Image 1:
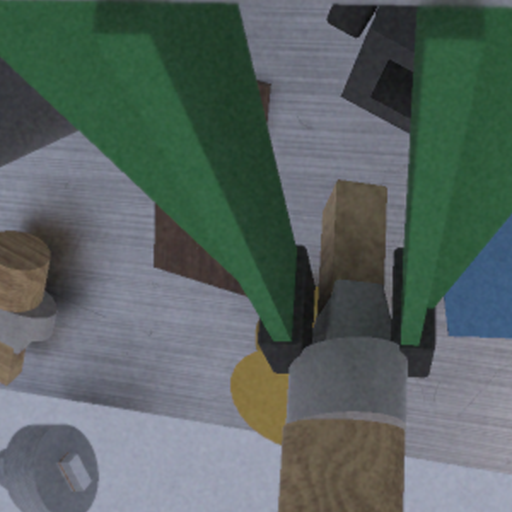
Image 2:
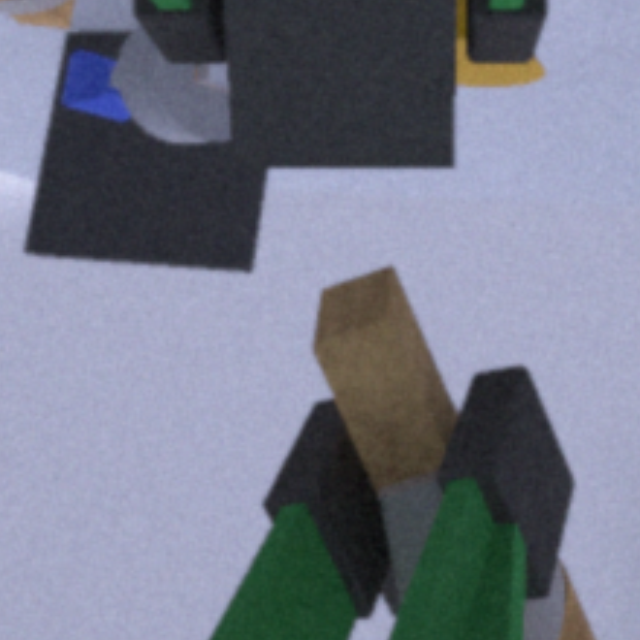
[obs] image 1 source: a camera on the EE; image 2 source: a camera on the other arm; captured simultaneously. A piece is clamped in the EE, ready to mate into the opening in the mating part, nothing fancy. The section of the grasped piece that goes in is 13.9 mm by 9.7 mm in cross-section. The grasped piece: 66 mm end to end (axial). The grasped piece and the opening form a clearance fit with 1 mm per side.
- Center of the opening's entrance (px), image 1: (404, 92)
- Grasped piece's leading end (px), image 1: (353, 197)
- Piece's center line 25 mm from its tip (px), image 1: (348, 320)
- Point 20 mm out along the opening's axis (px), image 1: (364, 175)
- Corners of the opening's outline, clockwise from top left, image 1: (388, 58), (442, 88), (419, 123), (370, 97)
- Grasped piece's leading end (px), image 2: (352, 303)
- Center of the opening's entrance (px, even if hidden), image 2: (349, 112)
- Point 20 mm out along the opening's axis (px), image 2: (352, 266)
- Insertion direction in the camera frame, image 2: [0.00, -0.93, -0.36]
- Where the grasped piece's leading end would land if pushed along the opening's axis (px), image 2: (349, 111)
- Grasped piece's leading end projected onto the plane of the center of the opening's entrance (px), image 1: (404, 93)
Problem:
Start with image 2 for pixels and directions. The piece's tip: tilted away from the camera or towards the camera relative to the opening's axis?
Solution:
Away
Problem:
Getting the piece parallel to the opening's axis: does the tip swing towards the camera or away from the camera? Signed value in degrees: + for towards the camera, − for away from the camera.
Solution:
6
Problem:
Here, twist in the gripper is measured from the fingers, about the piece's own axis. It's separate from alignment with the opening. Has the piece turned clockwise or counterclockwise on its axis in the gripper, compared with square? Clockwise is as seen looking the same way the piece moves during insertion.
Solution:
Clockwise
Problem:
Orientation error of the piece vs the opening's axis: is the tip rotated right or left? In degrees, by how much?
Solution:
21 degrees left
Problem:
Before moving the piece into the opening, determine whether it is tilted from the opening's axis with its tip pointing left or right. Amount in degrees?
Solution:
21 degrees left
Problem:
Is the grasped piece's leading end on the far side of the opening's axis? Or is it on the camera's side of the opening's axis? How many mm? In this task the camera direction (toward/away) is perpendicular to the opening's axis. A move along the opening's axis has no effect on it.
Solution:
0 mm
